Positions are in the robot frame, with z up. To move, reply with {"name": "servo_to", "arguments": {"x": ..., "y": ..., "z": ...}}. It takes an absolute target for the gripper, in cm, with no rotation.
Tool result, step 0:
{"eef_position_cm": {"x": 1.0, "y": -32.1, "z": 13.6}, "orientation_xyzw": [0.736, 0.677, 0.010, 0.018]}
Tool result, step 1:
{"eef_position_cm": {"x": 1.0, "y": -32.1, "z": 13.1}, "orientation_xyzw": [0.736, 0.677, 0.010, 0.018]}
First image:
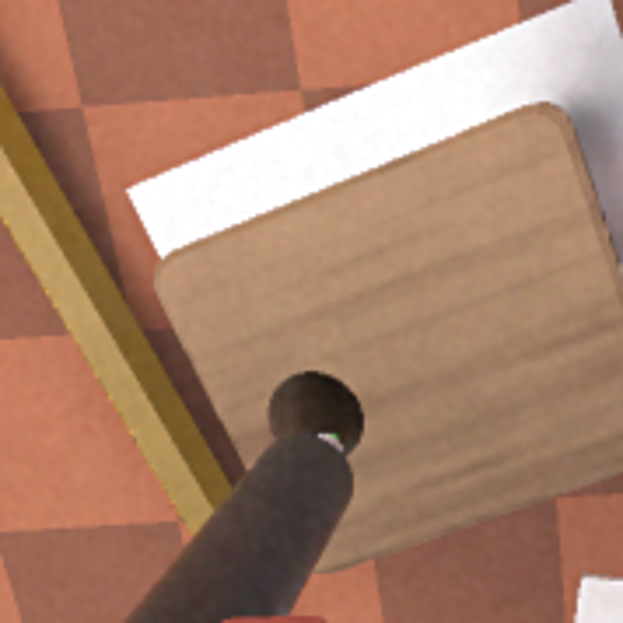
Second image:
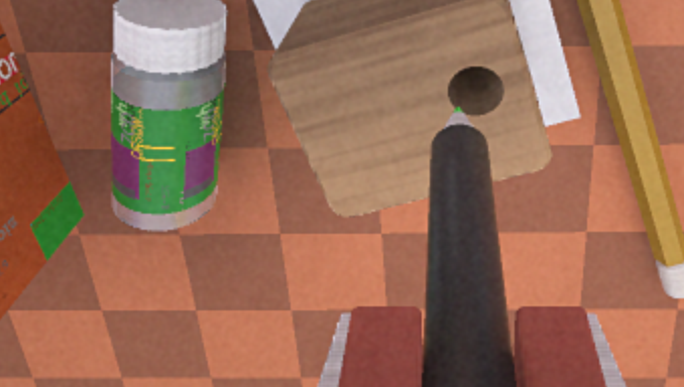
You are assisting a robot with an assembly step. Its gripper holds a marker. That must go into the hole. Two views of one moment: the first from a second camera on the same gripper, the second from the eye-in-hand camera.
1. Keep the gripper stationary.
{"name": "servo_to", "arguments": {"x": 1.0, "y": -32.1, "z": 13.1}}

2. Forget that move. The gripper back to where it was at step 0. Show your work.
Now at {"x": 1.0, "y": -32.1, "z": 13.1}
Move by {"x": 0.0, "y": 0.0, "z": 0.5}
x: 1.0 + 0.0 = 1.0
y: -32.1 + 0.0 = -32.1
z: 13.1 + 0.5 = 13.6
So: {"name": "servo_to", "arguments": {"x": 1.0, "y": -32.1, "z": 13.6}}
